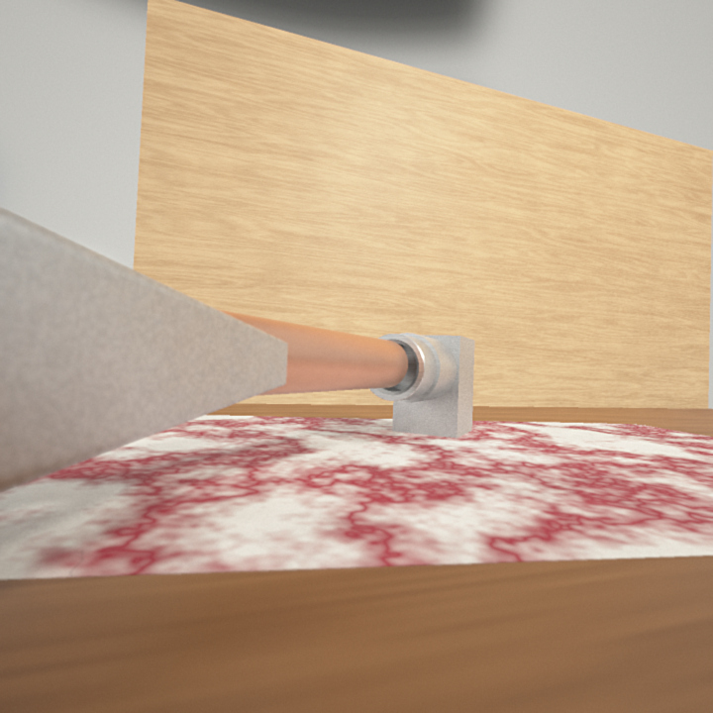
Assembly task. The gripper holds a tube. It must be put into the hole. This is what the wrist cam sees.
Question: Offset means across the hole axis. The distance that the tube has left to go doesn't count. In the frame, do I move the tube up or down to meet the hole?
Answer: down
